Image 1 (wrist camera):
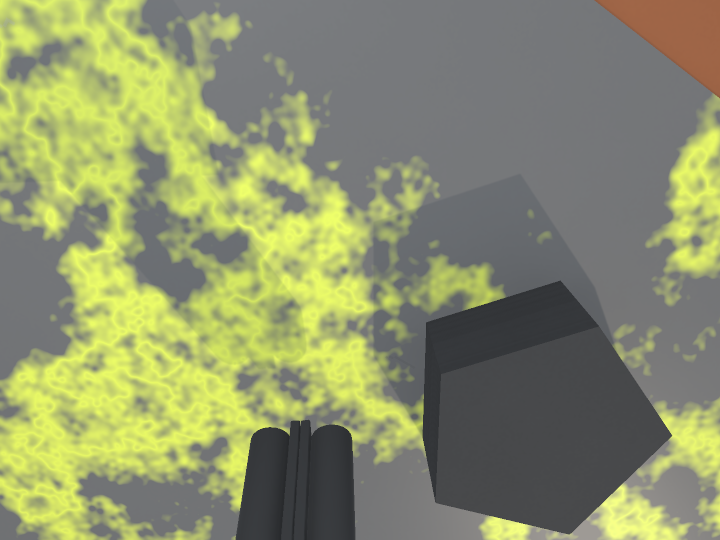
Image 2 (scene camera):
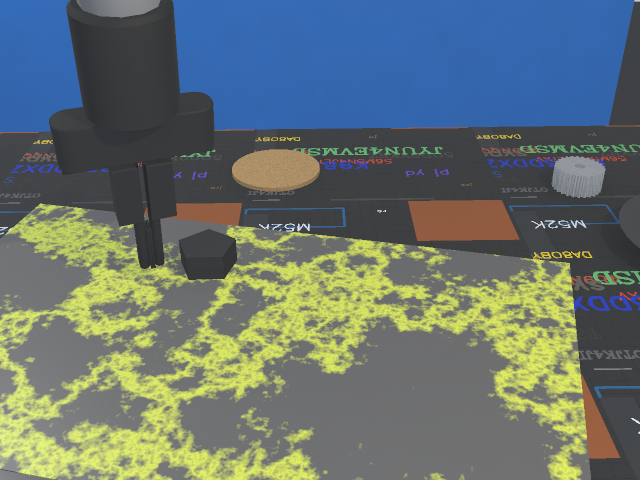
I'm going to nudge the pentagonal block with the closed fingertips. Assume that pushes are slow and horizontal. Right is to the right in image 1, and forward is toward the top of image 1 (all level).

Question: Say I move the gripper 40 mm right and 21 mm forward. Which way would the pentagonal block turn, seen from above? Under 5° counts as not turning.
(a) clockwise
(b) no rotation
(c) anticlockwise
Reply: a
